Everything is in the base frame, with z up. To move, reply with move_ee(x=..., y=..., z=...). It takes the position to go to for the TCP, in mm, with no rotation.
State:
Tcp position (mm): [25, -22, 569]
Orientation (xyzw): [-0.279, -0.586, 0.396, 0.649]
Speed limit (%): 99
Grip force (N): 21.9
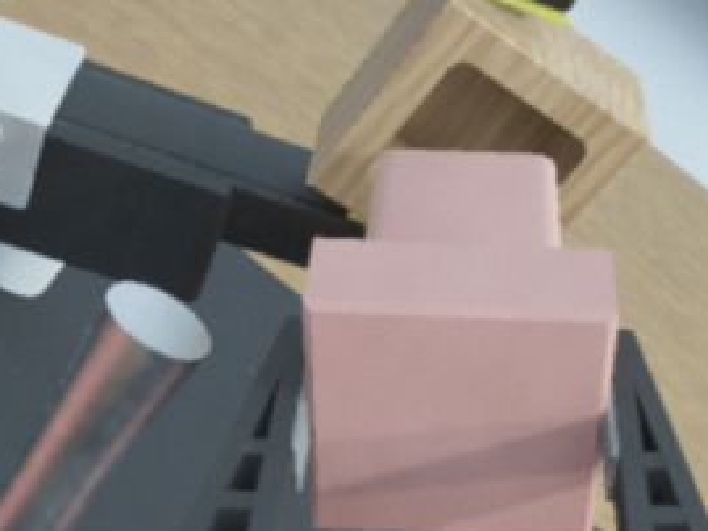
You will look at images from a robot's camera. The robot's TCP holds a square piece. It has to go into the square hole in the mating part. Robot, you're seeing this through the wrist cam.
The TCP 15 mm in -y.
move_ee(x=25, y=-37, z=569)
